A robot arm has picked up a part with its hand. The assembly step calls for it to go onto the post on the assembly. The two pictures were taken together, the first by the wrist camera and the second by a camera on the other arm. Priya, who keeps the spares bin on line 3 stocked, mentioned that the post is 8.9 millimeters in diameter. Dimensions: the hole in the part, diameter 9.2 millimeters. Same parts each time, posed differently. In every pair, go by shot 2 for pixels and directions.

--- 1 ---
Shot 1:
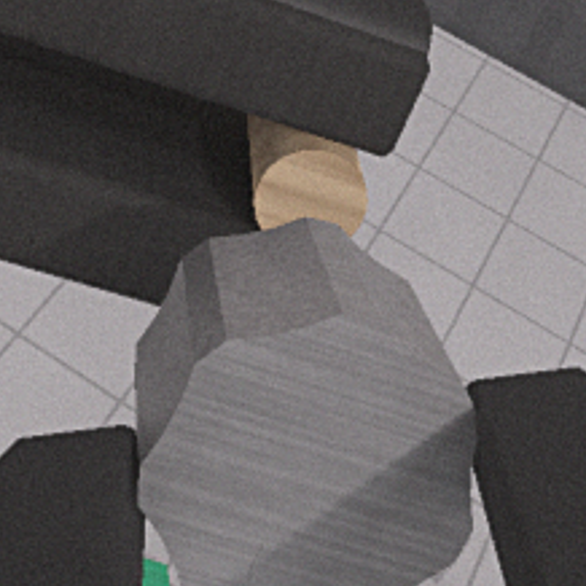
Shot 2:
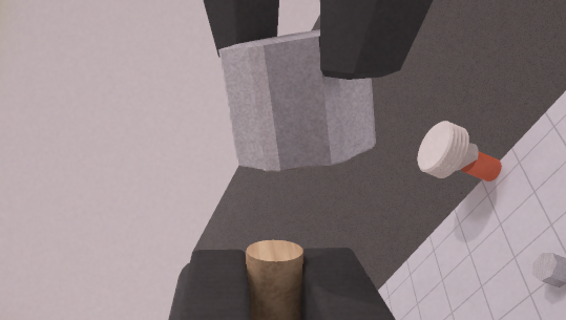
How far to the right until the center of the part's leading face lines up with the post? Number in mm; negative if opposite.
-4.2
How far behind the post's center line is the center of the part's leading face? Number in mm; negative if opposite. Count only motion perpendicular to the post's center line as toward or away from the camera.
-1.3
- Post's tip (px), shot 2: (274, 250)
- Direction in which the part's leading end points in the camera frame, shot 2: [0.16, 0.91, 0.38]

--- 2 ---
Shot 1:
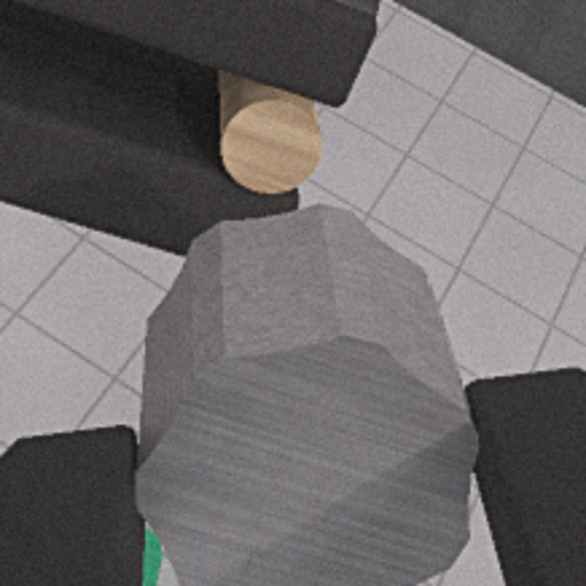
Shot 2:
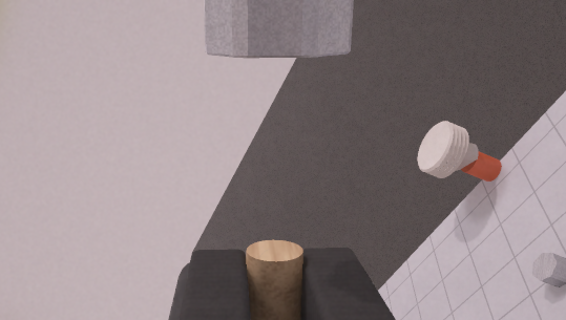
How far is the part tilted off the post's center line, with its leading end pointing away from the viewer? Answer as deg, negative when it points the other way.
0
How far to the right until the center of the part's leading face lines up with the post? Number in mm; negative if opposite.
0.0
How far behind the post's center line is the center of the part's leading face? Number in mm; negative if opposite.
0.0
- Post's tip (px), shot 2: (274, 250)
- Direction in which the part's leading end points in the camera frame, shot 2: [0.01, 0.92, 0.39]

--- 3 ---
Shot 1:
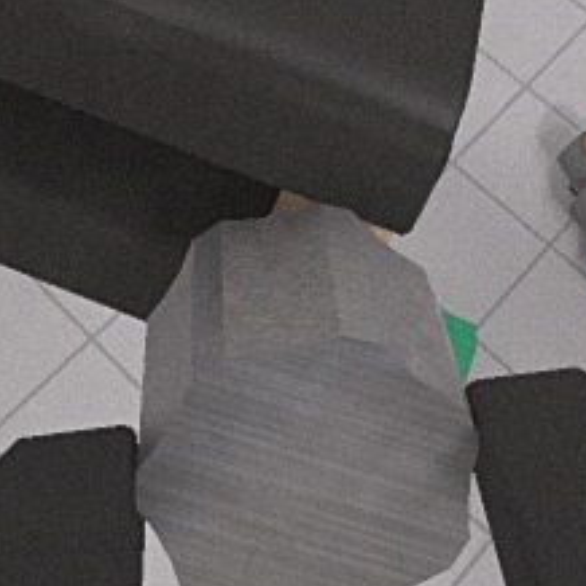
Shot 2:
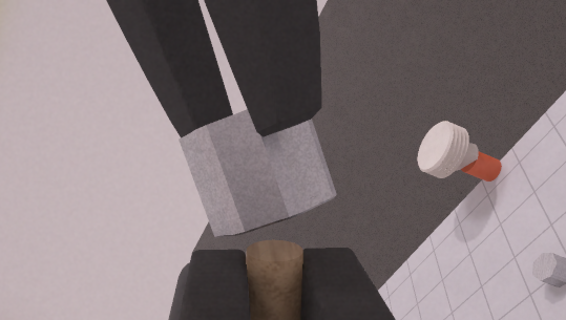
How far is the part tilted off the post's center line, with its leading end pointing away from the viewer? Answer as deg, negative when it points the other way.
-12
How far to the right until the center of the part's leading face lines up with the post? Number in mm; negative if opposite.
-0.1
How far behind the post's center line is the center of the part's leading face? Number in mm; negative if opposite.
0.0
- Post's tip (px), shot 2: (274, 250)
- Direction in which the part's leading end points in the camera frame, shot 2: [0.34, 0.93, 0.15]

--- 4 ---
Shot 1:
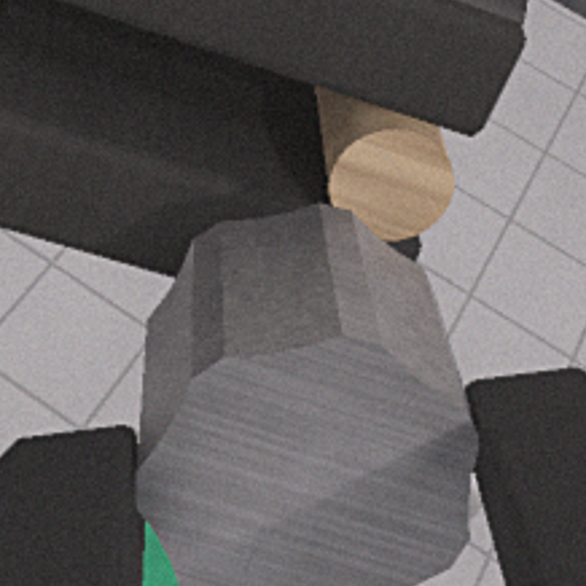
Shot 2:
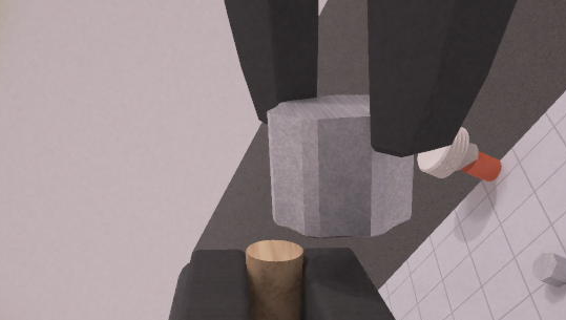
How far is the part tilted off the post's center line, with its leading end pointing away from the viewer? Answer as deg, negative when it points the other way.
1
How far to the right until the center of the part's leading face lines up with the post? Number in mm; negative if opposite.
-9.7
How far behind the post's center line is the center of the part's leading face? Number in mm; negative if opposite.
-2.7
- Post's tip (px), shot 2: (274, 250)
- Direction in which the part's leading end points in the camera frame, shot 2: [0.07, 0.92, 0.39]
